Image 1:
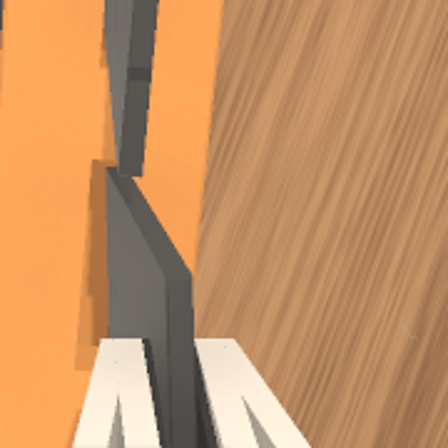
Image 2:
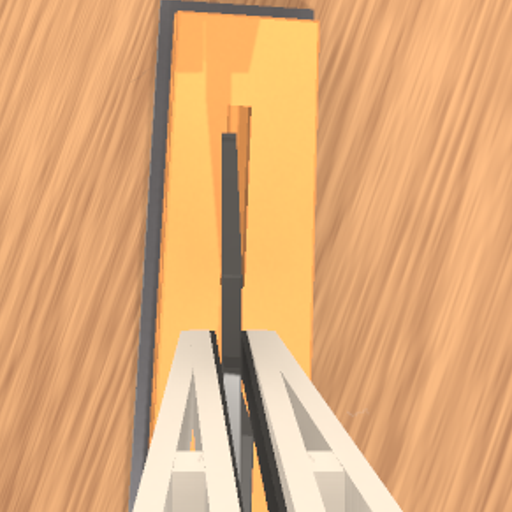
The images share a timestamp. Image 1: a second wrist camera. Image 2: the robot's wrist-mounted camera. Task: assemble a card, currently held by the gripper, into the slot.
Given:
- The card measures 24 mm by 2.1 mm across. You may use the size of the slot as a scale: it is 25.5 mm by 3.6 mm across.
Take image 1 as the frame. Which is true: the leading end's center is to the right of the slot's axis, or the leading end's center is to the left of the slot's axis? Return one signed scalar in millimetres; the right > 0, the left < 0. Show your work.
Leading end at (117, 289), slot at (99, 268)
Gap along the axis ≈ 5.0 mm
Pushed straight in, it lands at (115, 255)
Its miss has a component of 16.3 px to the right
Scale that way ≈ 9.42 px/mm
Offset = 16.3 / 9.42 = 1.7 mm
Answer: 1.7
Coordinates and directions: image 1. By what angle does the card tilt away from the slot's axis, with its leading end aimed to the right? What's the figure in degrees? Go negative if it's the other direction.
-7
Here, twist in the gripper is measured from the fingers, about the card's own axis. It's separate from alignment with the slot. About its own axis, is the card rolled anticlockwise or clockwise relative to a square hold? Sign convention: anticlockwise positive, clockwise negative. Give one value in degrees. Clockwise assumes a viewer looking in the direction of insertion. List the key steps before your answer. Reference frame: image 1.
Across its leading end, its midline runs from (107, 289) to (128, 288)
Square in the fingers, that would run from (107, 289) to (128, 289)
So it's rolled about 1° anticlockwise
Answer: 1
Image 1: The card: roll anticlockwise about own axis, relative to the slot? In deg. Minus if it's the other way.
4
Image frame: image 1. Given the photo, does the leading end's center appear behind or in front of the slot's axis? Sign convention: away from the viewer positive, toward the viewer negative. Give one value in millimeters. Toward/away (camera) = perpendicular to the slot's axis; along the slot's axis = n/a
-1.3
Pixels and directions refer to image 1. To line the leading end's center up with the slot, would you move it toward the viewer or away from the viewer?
Away
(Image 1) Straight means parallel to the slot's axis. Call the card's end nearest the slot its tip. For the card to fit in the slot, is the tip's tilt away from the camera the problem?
Yes
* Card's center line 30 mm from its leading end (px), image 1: (179, 436)
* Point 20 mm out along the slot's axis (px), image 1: (108, 423)
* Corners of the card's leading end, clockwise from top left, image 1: (104, 166), (125, 165), (131, 416), (110, 417)
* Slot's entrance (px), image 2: (236, 193)
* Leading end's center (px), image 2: (228, 211)
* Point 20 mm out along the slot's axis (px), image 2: (254, 223)
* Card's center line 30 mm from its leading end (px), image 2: (231, 367)
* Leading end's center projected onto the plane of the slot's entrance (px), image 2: (225, 204)
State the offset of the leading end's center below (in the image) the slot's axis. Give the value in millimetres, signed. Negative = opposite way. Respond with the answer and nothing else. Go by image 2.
1.5
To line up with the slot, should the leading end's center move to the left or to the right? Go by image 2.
Right
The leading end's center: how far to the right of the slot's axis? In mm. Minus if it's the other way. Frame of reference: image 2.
-1.6
